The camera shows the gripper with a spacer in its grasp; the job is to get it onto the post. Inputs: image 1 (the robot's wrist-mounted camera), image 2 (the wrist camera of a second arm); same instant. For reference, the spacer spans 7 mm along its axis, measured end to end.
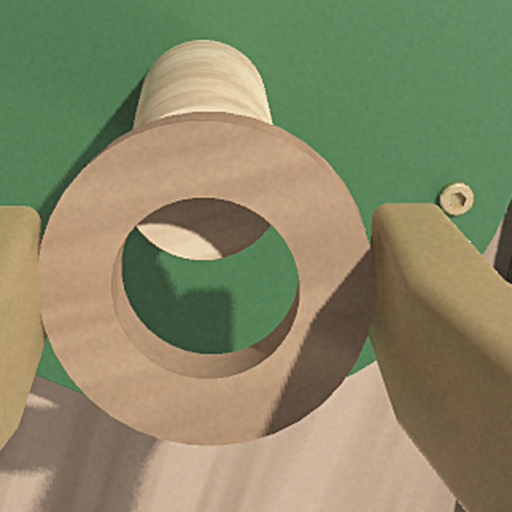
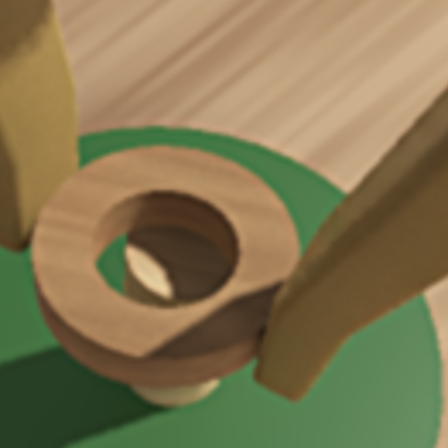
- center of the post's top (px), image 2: (188, 245)
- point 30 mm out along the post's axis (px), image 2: (209, 98)
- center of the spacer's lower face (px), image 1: (209, 270)
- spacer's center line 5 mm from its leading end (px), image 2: (165, 256)
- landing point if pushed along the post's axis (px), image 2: (161, 293)
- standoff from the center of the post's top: 3 mm
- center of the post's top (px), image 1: (203, 185)
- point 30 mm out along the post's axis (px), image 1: (203, 311)
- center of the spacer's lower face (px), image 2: (163, 281)
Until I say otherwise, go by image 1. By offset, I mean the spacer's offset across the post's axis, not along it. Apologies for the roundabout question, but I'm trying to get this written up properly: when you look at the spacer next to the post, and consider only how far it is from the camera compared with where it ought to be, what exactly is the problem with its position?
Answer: It's too far from the camera
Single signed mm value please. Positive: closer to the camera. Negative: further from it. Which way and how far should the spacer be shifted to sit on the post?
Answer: 8
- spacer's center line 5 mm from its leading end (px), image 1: (206, 285)
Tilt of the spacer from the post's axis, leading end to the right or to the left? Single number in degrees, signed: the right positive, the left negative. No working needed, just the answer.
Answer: 4
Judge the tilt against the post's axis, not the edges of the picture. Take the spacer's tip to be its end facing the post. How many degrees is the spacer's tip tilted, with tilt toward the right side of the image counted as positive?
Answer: 4°
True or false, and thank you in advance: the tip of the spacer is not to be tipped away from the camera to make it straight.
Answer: True
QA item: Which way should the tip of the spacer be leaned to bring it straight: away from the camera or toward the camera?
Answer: The tip should be leaned 7° toward the camera.
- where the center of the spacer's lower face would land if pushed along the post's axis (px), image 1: (209, 258)
